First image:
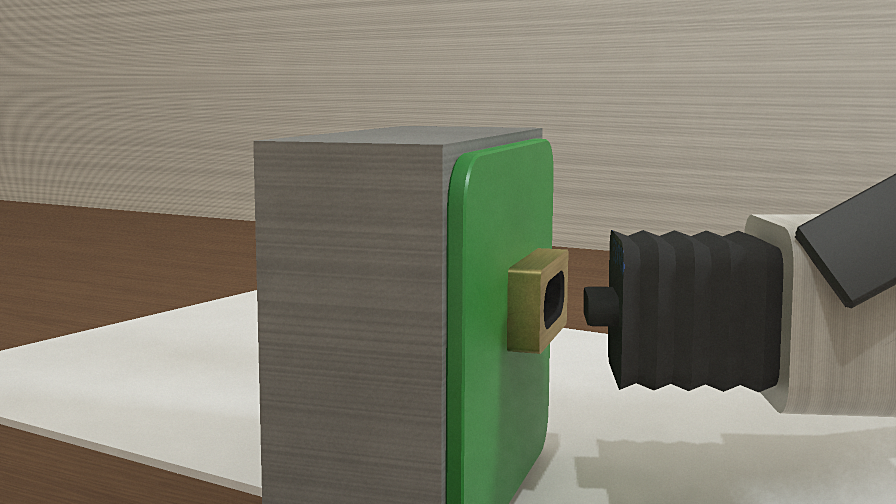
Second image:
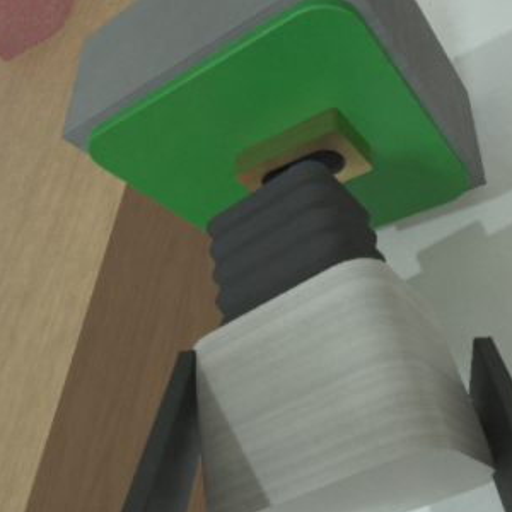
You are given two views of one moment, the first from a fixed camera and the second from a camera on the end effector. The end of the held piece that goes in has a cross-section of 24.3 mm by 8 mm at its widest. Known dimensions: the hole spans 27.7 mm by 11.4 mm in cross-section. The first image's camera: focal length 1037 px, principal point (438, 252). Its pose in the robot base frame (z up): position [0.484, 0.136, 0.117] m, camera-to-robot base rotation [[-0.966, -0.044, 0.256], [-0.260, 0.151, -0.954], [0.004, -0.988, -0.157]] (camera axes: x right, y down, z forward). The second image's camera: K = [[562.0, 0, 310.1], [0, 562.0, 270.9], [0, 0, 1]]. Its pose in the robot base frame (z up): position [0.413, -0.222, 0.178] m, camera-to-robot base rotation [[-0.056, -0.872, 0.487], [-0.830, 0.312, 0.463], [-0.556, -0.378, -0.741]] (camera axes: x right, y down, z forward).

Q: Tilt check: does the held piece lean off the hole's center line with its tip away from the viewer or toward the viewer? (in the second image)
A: away
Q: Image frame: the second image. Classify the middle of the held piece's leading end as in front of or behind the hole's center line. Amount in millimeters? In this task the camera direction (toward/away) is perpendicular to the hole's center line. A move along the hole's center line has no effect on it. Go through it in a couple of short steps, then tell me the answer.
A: The second image: tip at (286, 205), hole at (302, 172)
The first image: tip at (585, 305), hole at (554, 299)
Let g be the gap along the axis, d the offset away from the second image's camera, and s the offset to the right in the second image
s ≈ -5.3 mm
In the second image it looks 10.0 mm out along the axis: 0.79 g + 0.61 d + 0.01 s = 10.0
In the first image it looks 1.3 mm across the axis (down is positive): 0.92 d + 0.39 s = 1.3
Solving: g = 9.9 mm, d = 3.7 mm
Final answer: behind, 3.7 mm
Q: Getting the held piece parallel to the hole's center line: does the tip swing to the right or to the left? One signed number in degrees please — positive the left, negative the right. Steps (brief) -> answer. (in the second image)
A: Tip at (286, 205)
50 mm back along its center line: (319, 343)
If it were straight, that would be at (286, 357)
The difference has a component of 33.6 px to the right
At about 3.72 px/mm, that's 33.6 / 3.72 = 9.0 mm
Its tail end leans asin(9.0 / 50) = 10° that way, so its tip points to the left
Final answer: -10
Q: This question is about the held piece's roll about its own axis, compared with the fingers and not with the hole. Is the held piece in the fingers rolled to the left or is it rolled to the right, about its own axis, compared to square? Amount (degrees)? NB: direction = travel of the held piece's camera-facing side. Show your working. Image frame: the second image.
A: Across its tip, its midline runs from (257, 222) to (316, 187)
Square in the fingers, that would run from (250, 212) to (321, 198)
So it's rolled about 29° to the left
Final answer: left, 29°
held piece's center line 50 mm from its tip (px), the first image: (774, 307)
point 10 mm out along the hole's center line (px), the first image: (590, 301)
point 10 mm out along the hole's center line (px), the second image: (303, 198)
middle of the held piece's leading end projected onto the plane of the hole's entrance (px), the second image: (286, 180)
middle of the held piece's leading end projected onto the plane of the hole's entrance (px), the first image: (550, 303)
